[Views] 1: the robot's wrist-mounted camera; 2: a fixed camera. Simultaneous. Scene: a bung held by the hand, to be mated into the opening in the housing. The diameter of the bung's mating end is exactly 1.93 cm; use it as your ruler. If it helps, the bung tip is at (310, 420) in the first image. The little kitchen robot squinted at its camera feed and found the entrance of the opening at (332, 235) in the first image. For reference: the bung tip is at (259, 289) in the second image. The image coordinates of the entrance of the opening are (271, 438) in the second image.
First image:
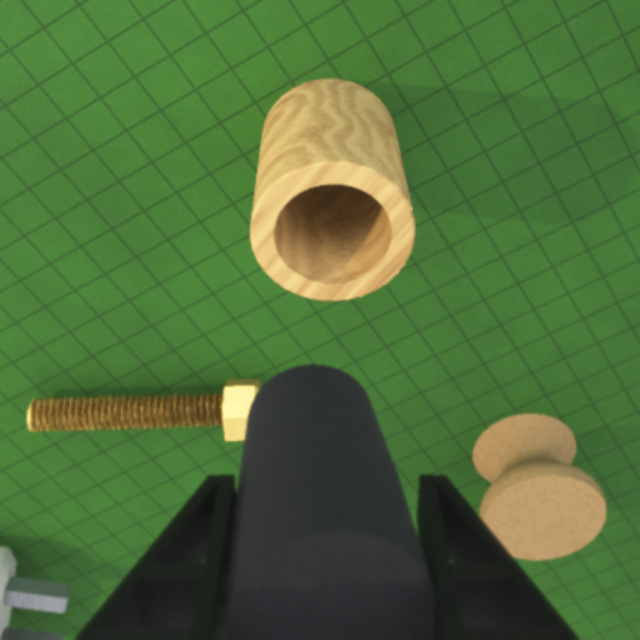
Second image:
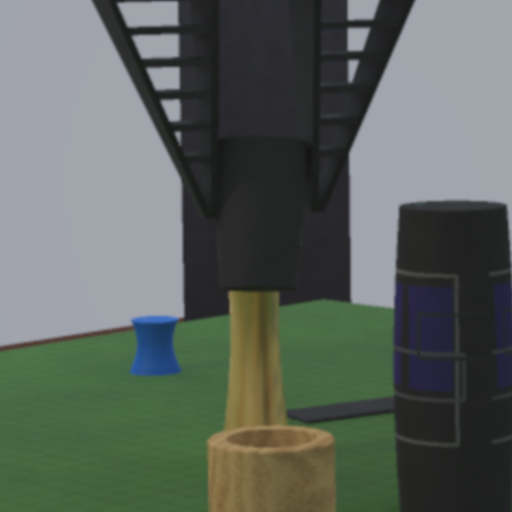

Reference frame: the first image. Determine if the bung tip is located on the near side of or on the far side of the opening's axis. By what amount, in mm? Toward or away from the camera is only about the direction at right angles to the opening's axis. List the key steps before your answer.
The first image: leading end at (310, 420), opening at (332, 235)
The second image: leading end at (259, 289), opening at (271, 438)
Let g be the gap along the axis, d the offset away from the first image's camera, and s the offset to the right in the first image
s ≈ -3.9 mm
In the first image it looks 24.5 mm out along the axis: 0.55 g + 0.83 d + 0.02 s = 24.5
In the second image it looks 32.0 mm out along the axis: 0.98 g - 0.2 d + 0.05 s = 32.0
Solving: g = 34.3 mm, d = 6.9 mm
=> far side, 6.9 mm
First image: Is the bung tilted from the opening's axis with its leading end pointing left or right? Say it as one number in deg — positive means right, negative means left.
-4
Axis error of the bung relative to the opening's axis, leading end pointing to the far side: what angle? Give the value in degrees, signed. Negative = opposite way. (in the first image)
11
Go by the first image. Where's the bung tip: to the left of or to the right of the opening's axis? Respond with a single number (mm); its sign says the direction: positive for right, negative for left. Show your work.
Leading end at (310, 420), opening at (332, 235)
Gap along the axis ≈ 34.3 mm
Pushed straight in, it lands at (311, 269)
Its miss has a component of 22.6 px left
Scale that way ≈ 5.84 px/mm
Offset = 22.6 / 5.84 = 3.9 mm
=> -3.9
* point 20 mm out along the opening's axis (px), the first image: (336, 311)
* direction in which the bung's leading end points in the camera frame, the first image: [-0.08, -0.24, 0.97]
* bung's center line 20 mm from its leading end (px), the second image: (259, 197)
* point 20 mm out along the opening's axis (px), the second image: (269, 348)
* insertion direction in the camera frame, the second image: [0.01, 1.00, 0.08]
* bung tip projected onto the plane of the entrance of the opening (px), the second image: (261, 445)
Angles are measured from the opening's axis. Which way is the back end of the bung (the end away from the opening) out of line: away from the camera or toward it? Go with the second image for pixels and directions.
Away from the camera
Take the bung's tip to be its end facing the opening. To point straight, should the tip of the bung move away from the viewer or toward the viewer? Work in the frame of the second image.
away
